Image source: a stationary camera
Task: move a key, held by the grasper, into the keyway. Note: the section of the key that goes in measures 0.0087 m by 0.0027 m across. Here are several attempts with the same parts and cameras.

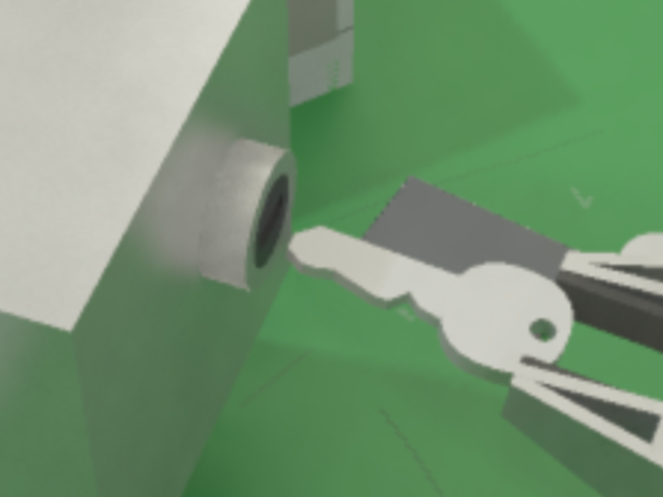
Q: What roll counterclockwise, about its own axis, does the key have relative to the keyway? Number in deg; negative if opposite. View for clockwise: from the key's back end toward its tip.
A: +1
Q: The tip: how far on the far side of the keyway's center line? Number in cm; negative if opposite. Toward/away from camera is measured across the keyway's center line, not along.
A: 0.00
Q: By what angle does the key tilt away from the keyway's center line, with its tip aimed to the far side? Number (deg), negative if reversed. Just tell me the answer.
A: -3
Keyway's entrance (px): x=271, y=221
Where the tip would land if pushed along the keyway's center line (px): x=266, y=239
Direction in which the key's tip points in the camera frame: [-0.92, -0.35, 0.19]
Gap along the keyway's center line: 0.39 cm

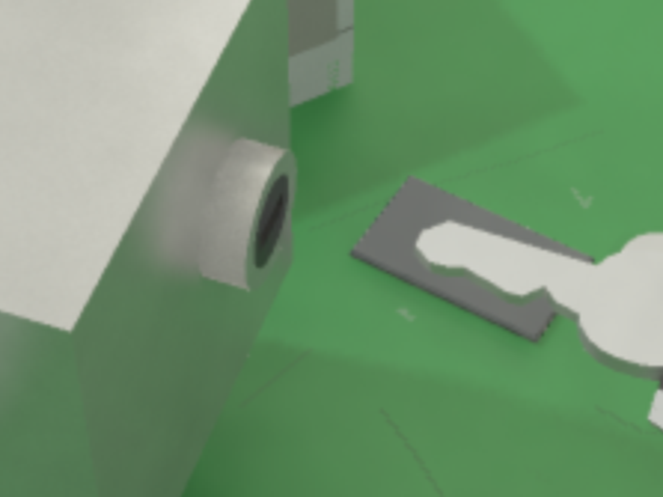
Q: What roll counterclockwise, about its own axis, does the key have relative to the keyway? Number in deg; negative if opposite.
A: +5
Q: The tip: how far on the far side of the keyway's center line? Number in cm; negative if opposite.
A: -0.70
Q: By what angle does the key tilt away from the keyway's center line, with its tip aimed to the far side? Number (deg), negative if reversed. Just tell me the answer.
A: +2
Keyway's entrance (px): x=271, y=221
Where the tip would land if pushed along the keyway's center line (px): x=264, y=201
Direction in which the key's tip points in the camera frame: [-0.91, -0.30, 0.28]
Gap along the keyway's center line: 2.37 cm

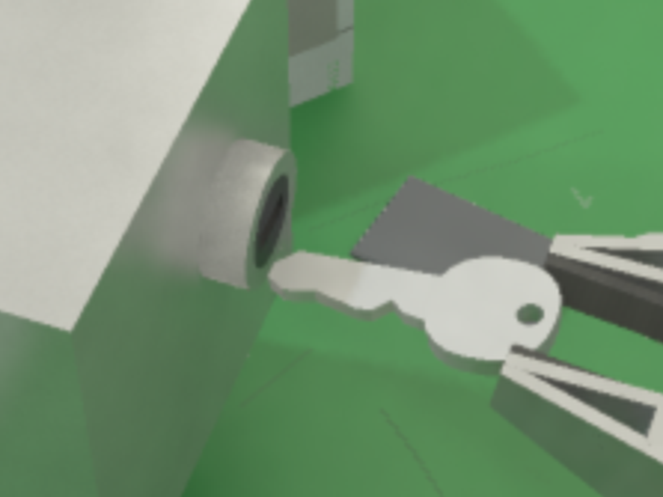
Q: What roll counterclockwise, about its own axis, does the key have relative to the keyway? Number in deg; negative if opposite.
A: 0
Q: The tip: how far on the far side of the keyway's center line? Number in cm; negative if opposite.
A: -0.37
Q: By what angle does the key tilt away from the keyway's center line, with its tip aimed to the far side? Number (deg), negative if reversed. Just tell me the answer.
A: +7
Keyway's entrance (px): x=271, y=221
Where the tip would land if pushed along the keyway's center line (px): x=251, y=269
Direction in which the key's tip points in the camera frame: [-0.91, -0.19, 0.36]
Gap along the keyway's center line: 0.33 cm

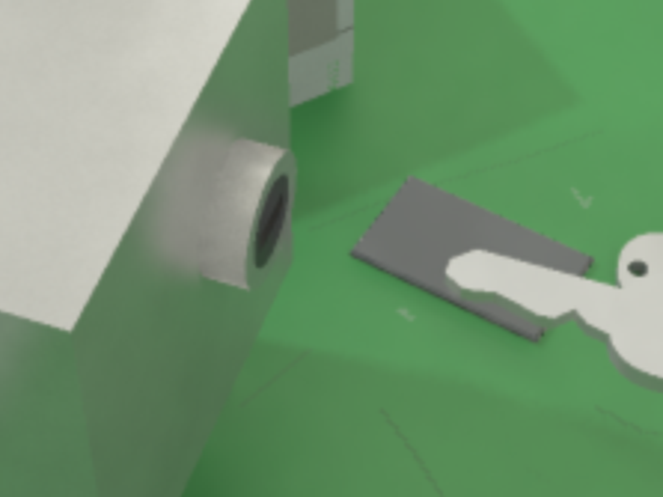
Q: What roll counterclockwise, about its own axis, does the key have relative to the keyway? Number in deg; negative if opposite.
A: 0
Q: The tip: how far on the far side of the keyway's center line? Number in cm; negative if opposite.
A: -0.01
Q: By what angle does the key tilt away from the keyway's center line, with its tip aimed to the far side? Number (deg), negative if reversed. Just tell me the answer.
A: 0
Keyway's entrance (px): x=271, y=221
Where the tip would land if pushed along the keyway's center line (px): x=271, y=222
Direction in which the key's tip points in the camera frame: [-0.93, -0.28, 0.25]
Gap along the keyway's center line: 2.77 cm

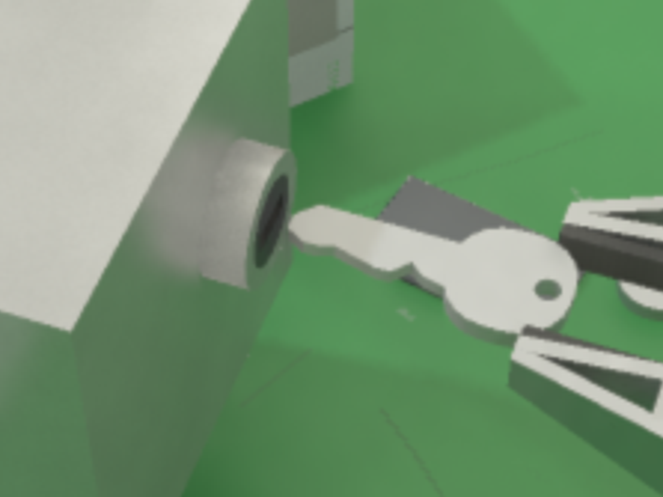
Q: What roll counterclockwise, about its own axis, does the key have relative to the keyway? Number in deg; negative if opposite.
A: 0
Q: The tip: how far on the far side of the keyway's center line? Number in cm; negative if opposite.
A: 0.00
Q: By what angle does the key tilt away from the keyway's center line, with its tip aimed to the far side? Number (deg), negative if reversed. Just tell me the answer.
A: 0
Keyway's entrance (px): x=271, y=221
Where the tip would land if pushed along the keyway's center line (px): x=271, y=221
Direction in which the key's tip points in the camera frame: [-0.93, -0.28, 0.25]
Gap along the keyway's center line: 0.31 cm

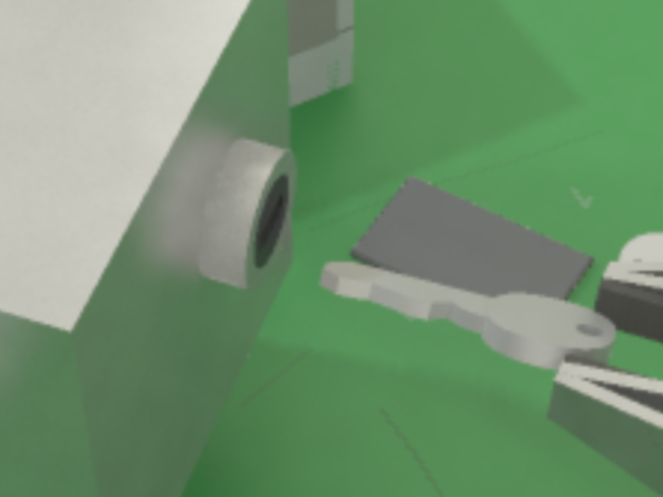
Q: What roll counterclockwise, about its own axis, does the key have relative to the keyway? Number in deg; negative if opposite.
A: -32
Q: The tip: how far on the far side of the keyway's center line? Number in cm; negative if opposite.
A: -0.31
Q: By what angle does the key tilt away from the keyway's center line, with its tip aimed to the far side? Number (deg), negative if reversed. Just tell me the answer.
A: -2
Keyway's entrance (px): x=271, y=221
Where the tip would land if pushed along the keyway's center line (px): x=256, y=255
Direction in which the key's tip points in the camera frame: [-0.94, -0.26, 0.21]
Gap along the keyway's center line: 1.05 cm

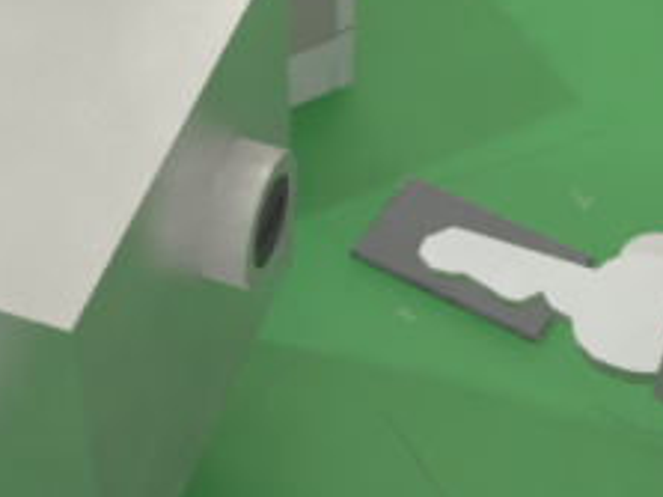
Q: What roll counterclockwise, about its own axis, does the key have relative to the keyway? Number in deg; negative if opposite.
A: +9
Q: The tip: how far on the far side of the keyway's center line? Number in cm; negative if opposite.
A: -0.29
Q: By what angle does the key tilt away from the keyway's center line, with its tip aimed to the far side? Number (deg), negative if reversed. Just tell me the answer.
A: +10
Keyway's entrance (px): x=271, y=221
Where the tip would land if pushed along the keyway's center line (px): x=270, y=207
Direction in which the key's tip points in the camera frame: [-0.86, -0.31, 0.41]
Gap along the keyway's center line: 2.39 cm

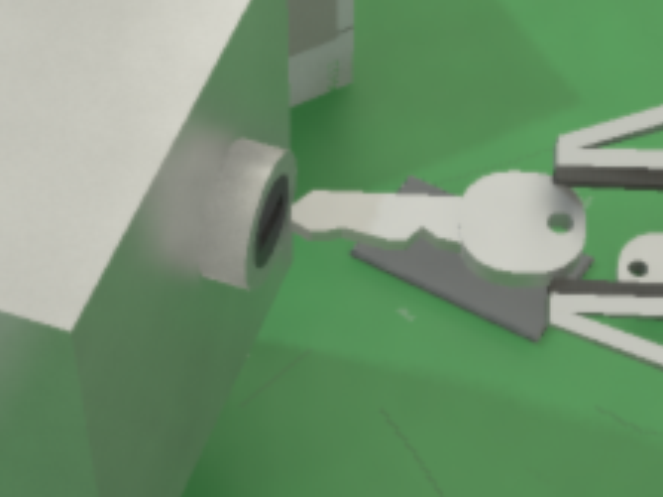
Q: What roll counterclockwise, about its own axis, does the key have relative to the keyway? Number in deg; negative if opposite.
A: +2
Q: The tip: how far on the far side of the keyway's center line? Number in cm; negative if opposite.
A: -0.16
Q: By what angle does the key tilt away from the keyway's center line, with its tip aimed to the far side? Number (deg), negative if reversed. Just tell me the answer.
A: -12
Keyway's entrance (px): x=271, y=221
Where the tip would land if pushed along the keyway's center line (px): x=271, y=212
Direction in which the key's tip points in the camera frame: [-1.00, -0.05, 0.07]
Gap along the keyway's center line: 0.32 cm
